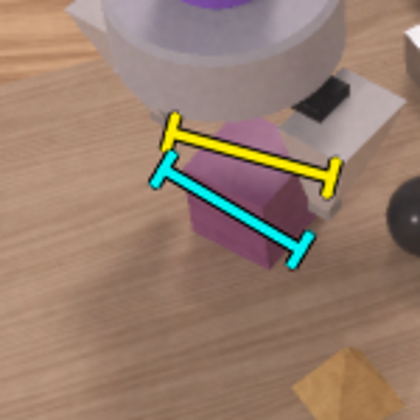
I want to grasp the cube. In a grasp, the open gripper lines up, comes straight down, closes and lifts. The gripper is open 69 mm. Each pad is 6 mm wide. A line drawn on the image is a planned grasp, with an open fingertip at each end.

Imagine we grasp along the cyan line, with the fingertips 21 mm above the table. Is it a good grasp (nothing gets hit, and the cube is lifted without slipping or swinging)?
Yes.
